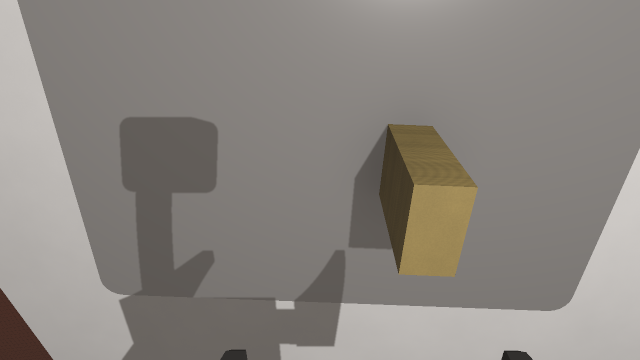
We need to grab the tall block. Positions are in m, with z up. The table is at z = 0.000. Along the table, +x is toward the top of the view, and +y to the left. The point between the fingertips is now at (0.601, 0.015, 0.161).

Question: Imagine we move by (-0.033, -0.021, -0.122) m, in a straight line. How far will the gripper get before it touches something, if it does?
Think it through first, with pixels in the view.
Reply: Path of the gripper's tip: (373, 358) to (382, 219)
Height above the table: 0.161 m to 0.039 m
After 0.083 m, a finger hits the tall block at (453, 253).
Answer: About 0.083 m

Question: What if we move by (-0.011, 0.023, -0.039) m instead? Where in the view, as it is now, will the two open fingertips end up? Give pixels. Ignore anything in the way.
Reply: (209, 286) and (393, 286)

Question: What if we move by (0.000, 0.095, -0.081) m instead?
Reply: (80, 206) and (229, 205)
